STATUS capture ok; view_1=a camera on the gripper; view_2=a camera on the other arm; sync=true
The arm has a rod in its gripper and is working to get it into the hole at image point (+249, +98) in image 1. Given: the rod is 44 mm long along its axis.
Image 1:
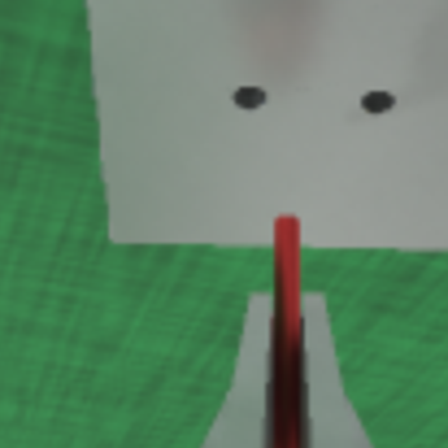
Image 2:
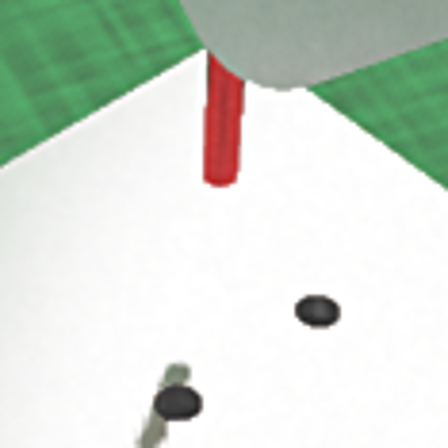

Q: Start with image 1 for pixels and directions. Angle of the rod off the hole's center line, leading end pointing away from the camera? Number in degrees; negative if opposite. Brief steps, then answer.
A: If it were straight, the rod would be seen about 54° from end-on
It's seen about 56° from end-on
Its rear end leans 56 - 54 = 2° further from the camera, so its leading end points nearer to the camera
Answer: -2

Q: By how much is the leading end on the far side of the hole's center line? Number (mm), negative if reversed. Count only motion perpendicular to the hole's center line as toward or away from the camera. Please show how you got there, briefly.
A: Image 1: leading end at (287, 221), hole at (249, 98)
Image 2: leading end at (220, 175), hole at (317, 311)
Let g be the gap along the axis, d the offset away from image 1's camera, and s the offset to the right in image 1
s ≈ 5.5 mm
In image 1 it looks 18.8 mm out along the axis: 0.73 g + 0.68 d - 0.02 s = 18.8
In image 2 it looks -11.7 mm across the axis (right is positive): -0.81 d - 0.59 s = -11.7
Solving: g = 16.2 mm, d = 10.4 mm
Answer: 10.4
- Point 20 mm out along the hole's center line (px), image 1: (249, 201)
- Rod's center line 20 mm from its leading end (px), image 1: (287, 338)
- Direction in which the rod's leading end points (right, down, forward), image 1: [0.00, -0.86, 0.51]
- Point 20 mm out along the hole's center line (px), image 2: (338, 171)
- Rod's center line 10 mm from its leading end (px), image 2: (224, 96)
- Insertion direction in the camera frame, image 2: [0.03, 0.58, 0.81]
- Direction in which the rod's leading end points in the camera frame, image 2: [0.05, 0.62, 0.78]
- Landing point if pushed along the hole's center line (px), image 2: (211, 285)
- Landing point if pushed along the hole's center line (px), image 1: (285, 141)
